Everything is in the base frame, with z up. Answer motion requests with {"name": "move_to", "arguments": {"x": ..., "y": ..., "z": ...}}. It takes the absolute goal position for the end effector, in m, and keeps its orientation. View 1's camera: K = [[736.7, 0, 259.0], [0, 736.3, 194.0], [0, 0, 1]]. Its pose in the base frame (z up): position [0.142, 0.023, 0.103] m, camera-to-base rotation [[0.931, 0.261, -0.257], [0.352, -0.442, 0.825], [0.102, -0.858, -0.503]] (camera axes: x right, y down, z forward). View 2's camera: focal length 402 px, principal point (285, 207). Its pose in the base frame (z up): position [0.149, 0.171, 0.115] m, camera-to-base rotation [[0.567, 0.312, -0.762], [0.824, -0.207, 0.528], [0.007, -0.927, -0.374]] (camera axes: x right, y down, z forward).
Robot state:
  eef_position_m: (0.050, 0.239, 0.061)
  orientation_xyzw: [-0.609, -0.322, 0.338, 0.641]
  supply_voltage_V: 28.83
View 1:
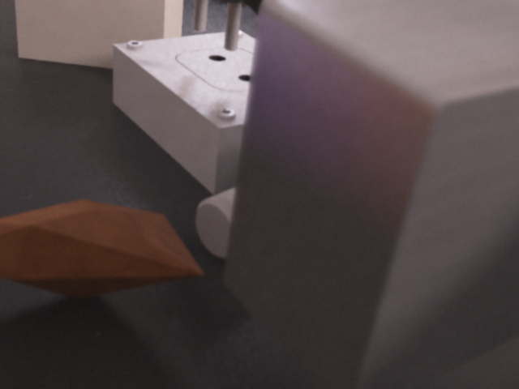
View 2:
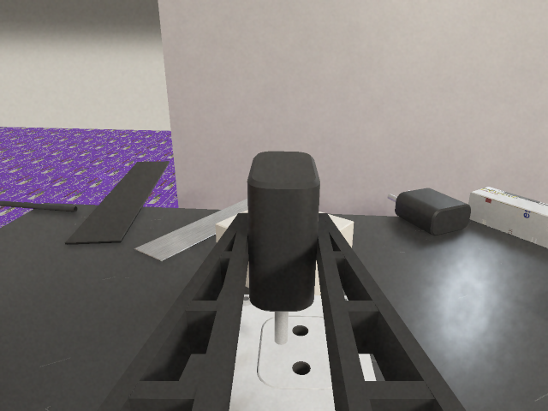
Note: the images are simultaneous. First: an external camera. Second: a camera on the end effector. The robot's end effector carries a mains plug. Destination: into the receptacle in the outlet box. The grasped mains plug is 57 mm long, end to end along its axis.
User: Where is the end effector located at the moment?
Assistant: (0.050, 0.239, 0.061)
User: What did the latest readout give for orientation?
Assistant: [-0.609, -0.322, 0.338, 0.641]
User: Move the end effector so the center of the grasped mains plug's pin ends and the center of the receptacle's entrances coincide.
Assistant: {"name": "move_to", "arguments": {"x": 0.055, "y": 0.244, "z": 0.051}}
